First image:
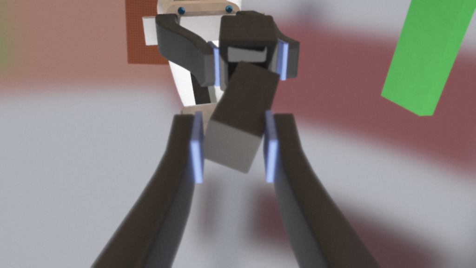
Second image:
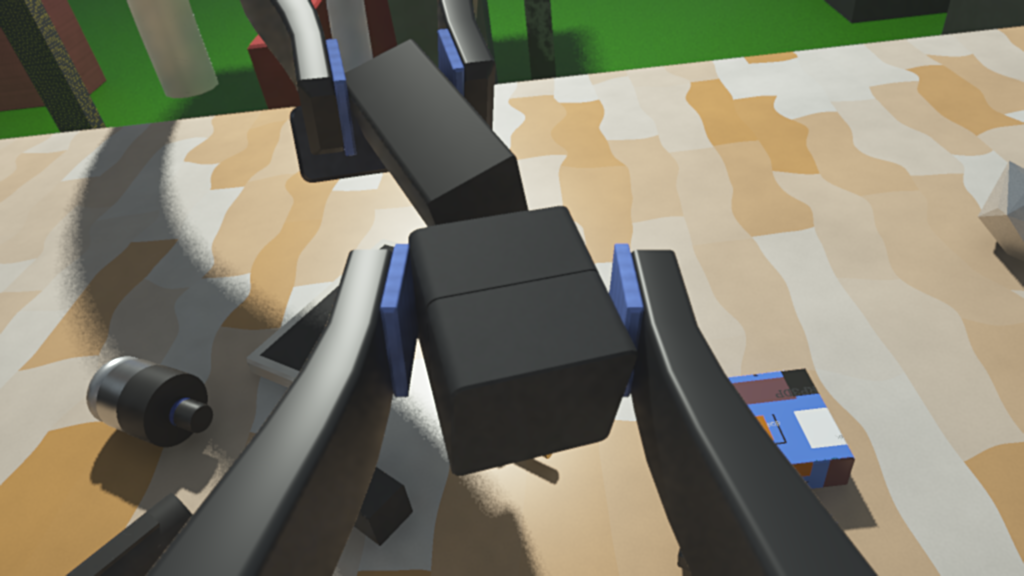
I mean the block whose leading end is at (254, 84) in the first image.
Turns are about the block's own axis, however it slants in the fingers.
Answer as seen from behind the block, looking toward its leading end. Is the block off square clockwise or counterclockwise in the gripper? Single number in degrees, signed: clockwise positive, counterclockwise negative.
15
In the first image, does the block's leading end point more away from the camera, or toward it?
away
